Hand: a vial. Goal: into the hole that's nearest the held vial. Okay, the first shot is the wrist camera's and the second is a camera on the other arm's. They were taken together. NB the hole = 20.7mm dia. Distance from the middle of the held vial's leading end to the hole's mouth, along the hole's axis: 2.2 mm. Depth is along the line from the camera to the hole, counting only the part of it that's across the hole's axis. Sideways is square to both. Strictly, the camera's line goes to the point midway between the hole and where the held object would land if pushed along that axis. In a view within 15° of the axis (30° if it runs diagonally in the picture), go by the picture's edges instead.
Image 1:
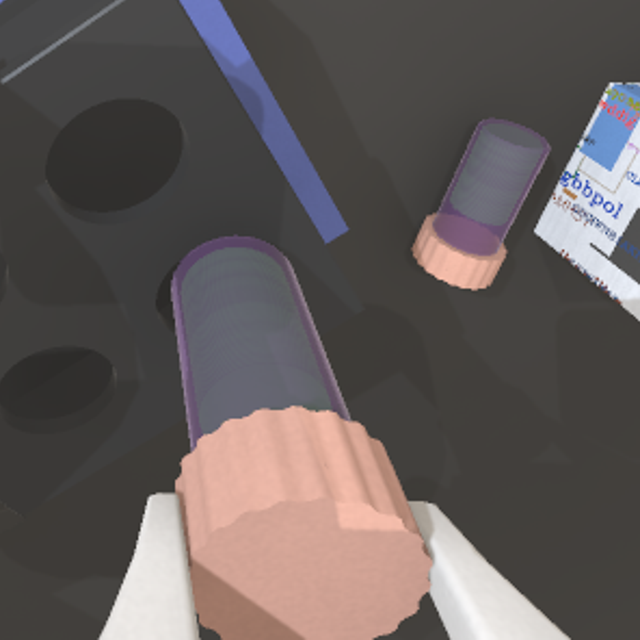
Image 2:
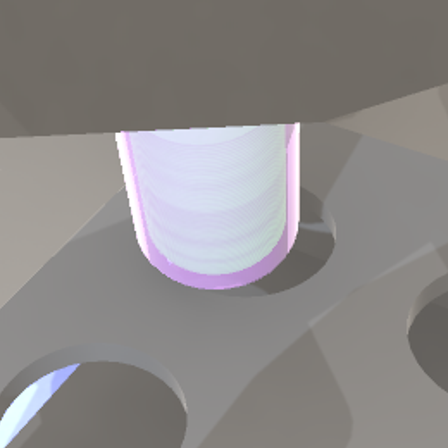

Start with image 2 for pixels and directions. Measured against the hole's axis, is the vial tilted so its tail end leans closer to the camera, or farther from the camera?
Closer
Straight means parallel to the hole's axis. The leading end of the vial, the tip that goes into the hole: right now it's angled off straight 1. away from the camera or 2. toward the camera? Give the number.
1
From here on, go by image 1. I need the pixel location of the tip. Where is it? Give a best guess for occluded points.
(231, 284)
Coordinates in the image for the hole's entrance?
(217, 291)
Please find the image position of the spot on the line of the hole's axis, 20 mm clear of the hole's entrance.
(269, 390)
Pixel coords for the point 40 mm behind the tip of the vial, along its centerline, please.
(290, 516)
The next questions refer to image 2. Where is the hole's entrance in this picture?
(248, 232)
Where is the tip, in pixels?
(216, 222)
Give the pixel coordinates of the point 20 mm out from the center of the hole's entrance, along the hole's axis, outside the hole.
(237, 98)
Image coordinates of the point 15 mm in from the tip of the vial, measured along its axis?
(208, 146)
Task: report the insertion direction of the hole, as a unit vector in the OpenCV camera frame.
[0.13, 0.79, 0.60]
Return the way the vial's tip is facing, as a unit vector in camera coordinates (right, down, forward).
[0.12, 0.62, 0.78]
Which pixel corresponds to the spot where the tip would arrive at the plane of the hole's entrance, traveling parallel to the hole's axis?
(217, 235)
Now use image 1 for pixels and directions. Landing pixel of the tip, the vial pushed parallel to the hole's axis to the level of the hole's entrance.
(226, 274)
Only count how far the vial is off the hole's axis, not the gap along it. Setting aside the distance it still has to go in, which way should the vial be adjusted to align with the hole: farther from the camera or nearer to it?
Farther
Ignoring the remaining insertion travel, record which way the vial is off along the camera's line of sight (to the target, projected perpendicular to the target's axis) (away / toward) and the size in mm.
Toward, 2.5 mm
